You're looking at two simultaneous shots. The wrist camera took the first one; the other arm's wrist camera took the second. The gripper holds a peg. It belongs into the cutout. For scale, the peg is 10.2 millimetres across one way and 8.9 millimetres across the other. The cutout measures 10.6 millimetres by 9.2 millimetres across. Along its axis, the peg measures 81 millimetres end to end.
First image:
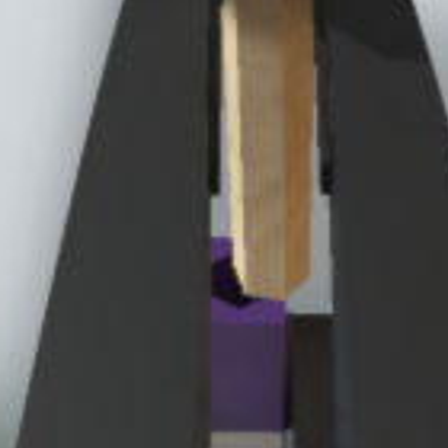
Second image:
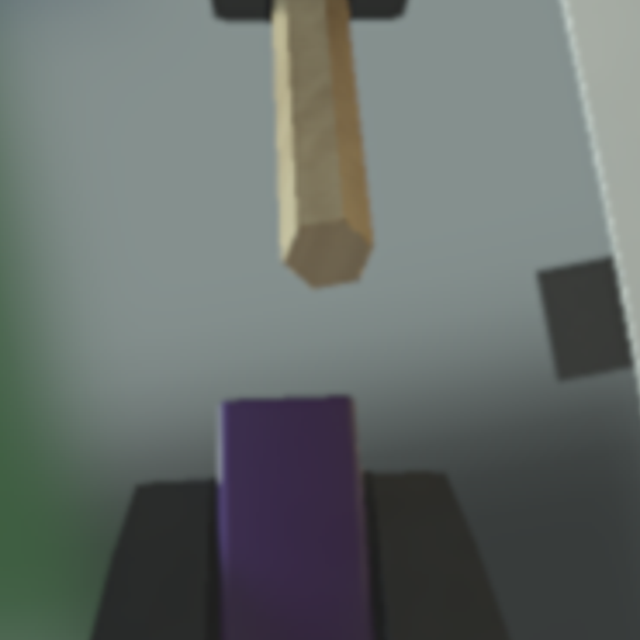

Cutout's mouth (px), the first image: [240, 279]
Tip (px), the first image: [271, 271]
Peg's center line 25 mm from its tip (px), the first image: [270, 158]
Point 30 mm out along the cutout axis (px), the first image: [234, 157]
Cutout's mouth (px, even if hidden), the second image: [289, 450]
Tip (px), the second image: [328, 255]
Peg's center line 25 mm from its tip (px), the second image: [318, 129]
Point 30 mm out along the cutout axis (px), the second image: [282, 272]
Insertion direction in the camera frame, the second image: [0.05, 0.63, -0.77]
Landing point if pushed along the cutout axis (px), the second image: [336, 370]
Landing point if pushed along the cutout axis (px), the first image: [272, 341]
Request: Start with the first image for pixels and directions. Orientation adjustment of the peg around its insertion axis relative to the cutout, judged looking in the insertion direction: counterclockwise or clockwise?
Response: clockwise
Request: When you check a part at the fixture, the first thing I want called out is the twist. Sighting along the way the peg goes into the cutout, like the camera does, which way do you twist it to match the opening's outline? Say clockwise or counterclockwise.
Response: clockwise
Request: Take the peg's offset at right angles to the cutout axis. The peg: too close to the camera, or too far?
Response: Too close
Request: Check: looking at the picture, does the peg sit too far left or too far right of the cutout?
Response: Too far right
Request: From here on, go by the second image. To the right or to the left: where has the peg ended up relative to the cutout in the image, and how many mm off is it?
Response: To the right, 5 mm
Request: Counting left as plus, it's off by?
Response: -5 mm
